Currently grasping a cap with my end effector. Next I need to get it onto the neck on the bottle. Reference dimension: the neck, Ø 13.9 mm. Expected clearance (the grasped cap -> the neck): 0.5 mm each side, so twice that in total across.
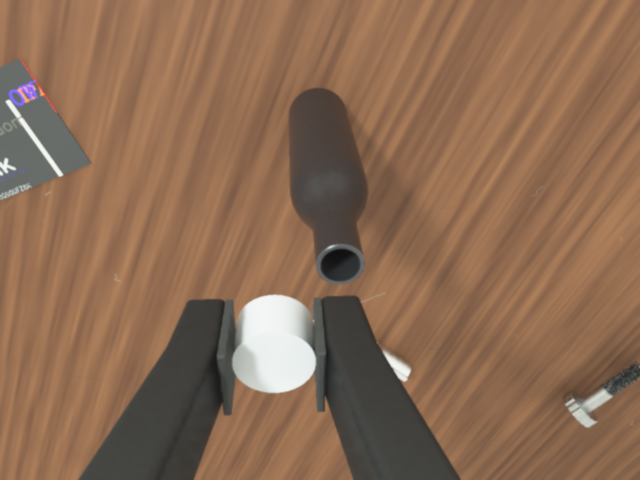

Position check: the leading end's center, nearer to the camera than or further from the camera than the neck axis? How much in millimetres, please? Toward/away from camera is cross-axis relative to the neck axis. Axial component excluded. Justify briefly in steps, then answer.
Leading end at (275,324), neck at (340,265)
Gap along the axis ≈ 21.4 mm
Pushed straight on, it lands at (276,274)
Its miss has a component of 4.6 px further from the camera
Scale that way ≈ 2.89 px/mm
Offset = 4.6 / 2.89 = 1.6 mm
Answer: 1.6 mm further
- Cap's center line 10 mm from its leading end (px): (274,353)
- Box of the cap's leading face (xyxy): [236, 294, 312, 352]
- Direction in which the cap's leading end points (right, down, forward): [-0.05, -0.52, 0.85]
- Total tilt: 0°
